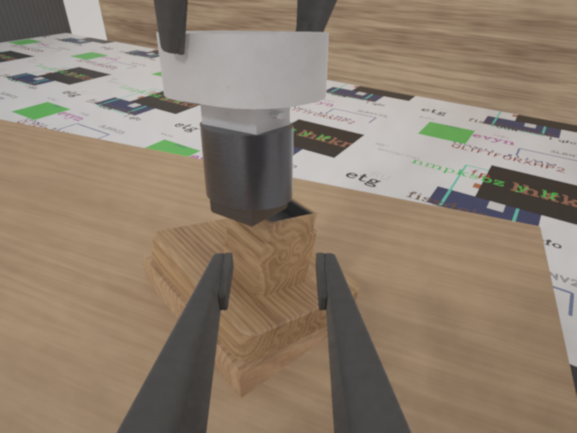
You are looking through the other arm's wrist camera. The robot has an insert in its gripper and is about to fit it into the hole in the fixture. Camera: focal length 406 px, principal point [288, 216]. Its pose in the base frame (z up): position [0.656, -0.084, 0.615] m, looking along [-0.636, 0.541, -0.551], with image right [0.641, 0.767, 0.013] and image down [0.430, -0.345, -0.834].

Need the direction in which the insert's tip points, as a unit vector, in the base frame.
[0.11, -0.08, -0.99]

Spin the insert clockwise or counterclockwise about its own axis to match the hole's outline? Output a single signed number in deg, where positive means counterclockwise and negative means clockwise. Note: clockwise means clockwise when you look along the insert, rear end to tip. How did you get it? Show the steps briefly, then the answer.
Across its tip, its midline runs from [231, 204] to [269, 217]
Matched to the hole, that would run from [235, 202] to [265, 219]
So it's rolled about 13° counterclockwise
Answer: -13

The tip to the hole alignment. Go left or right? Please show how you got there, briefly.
Tip at [249, 210], hole at [276, 205]
Gap along the axis ≈ 2.7 mm
Pushed straight in, it lands at [248, 216]
Its miss has a component of 25.2 px left
Scale that way ≈ 2.33 px/mm
Offset = 25.2 / 2.33 = 10.8 mm
Answer: right

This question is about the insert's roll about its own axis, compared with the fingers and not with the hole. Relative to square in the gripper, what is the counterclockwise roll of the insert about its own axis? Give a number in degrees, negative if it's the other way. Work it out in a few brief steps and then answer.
Across its tip, its midline runs from [231, 204] to [269, 217]
Square in the fingers, that would run from [234, 202] to [265, 219]
So it's rolled about 12° counterclockwise
Answer: 12

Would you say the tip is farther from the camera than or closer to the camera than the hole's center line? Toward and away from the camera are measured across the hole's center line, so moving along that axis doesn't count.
closer

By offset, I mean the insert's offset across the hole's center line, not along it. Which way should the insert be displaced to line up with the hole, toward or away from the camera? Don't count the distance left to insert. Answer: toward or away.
away

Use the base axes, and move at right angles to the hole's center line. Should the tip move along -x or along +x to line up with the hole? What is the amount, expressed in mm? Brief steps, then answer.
Move right ≈ 10.8 mm, along [0.66, 0.73, -0.16]
Move farther from the camera ≈ 15.7 mm, along [-0.75, 0.65, -0.15]
x: 10.8 × 0.66 + 15.7 × -0.75 = -4.6 mm
Answer: -x, 4.6 mm

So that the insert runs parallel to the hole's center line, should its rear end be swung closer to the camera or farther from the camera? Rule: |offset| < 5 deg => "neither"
neither

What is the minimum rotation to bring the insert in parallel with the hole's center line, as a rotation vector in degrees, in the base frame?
[-8, 6, -1]

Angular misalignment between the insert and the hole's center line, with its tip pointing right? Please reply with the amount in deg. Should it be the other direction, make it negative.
10

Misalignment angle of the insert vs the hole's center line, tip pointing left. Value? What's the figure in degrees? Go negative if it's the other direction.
-10
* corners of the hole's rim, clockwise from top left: [240, 198], [279, 192], [311, 212], [272, 221]
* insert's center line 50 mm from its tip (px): [244, 83]
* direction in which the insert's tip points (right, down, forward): [0.00, 0.90, 0.43]
